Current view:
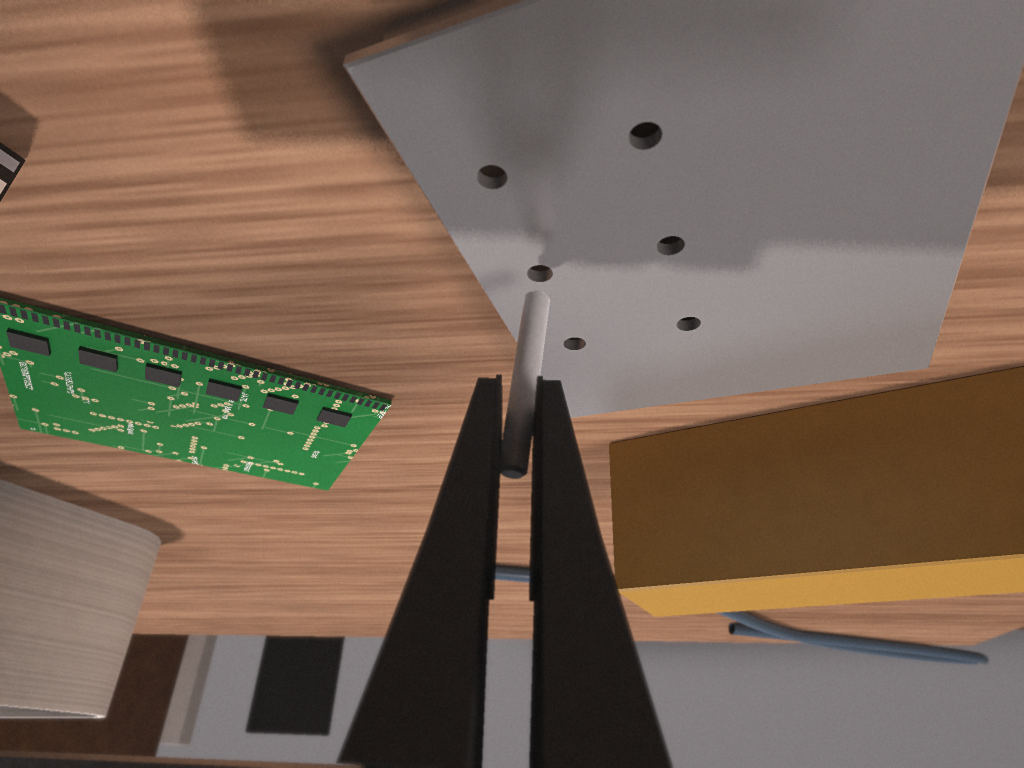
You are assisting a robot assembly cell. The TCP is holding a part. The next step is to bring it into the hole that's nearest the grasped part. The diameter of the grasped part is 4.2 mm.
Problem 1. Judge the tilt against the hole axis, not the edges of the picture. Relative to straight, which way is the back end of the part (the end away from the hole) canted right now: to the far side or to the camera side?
Far side
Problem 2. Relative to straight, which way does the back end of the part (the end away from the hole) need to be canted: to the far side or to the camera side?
Camera side
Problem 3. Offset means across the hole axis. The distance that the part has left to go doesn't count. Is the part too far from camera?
No
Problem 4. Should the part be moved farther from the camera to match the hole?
Yes
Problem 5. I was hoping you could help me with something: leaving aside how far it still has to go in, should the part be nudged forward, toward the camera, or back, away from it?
back
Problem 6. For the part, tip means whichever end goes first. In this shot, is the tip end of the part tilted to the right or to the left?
It's tilted to the right.
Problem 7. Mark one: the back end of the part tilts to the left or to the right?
left
